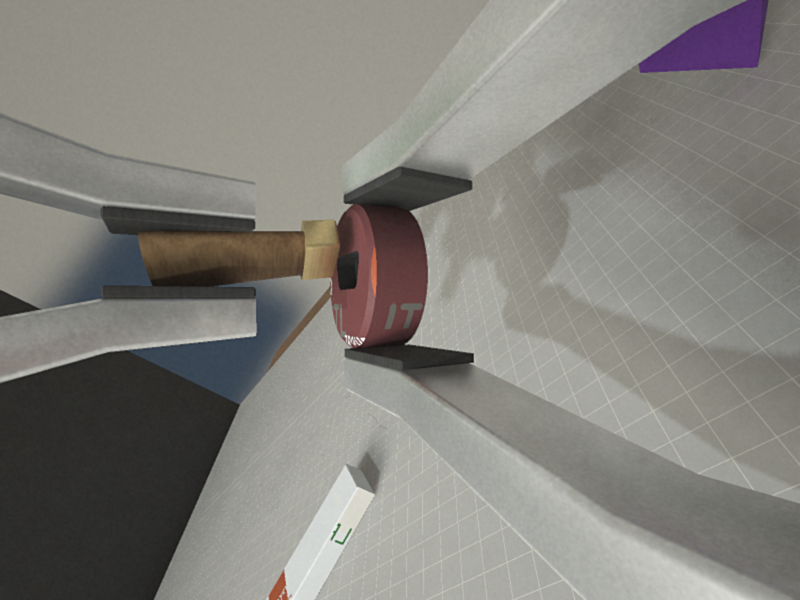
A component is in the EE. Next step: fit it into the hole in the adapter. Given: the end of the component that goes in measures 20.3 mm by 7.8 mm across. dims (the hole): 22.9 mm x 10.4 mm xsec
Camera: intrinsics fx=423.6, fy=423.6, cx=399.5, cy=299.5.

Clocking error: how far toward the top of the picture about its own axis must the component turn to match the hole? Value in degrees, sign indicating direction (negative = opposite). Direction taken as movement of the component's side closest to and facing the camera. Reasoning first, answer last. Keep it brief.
Across its leading end, its midline runs from [330, 242] to [336, 262]
Matched to the hole, that would run from [332, 239] to [334, 265]
So it's rolled about 31° toward the top of the picture
Final answer: -31
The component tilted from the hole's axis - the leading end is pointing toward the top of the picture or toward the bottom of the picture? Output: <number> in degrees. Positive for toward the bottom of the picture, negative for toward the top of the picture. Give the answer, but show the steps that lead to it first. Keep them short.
Leading end at [333, 252]
30 mm back along its center line: [220, 259]
If it were straight, that would be at [220, 247]
The difference has a component of 12.2 px toward the bottom of the picture
At about 3.87 px/mm, that's 12.2 / 3.87 = 3.2 mm
Its tail end leans asin(3.2 / 30) = 6° that way, so its leading end points toward the top of the picture
Final answer: -6
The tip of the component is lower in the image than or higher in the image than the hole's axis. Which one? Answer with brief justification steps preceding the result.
Leading end at [333, 252], hole at [347, 271]
Gap along the axis ≈ 4.4 mm
Pushed straight in, it lands at [348, 252]
Its miss has a component of 19.1 px toward the top of the picture
Scale that way ≈ 3.43 px/mm
Offset = 19.1 / 3.43 = 5.6 mm
Final answer: Higher
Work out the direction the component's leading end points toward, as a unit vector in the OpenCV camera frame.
[0.92, -0.11, 0.37]
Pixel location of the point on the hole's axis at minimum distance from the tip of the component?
[332, 271]
